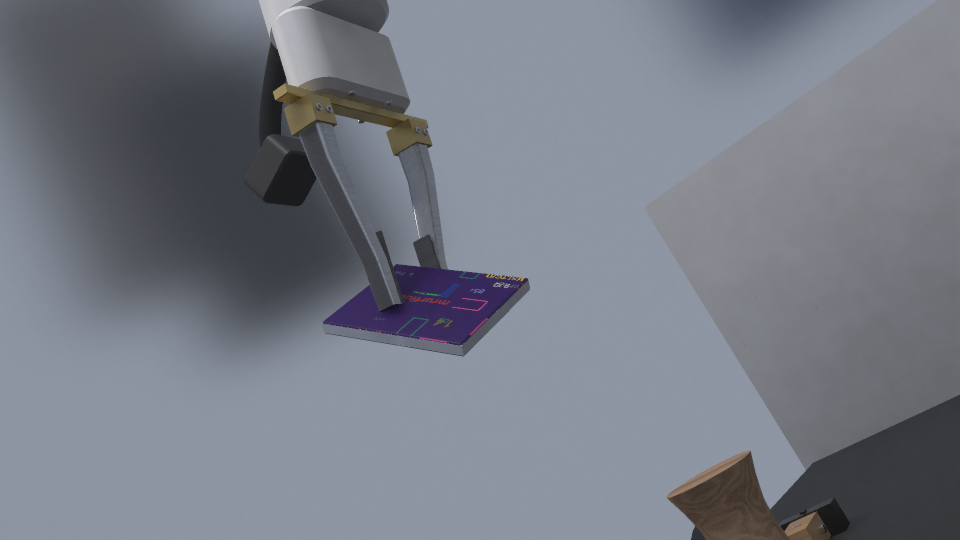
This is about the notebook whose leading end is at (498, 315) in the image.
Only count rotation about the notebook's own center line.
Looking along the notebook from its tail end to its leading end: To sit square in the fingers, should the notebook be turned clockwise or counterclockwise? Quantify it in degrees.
counterclockwise, 29°
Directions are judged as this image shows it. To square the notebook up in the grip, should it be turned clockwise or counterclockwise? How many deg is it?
clockwise, 29°
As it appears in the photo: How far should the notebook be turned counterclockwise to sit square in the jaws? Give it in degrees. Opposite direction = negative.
-29
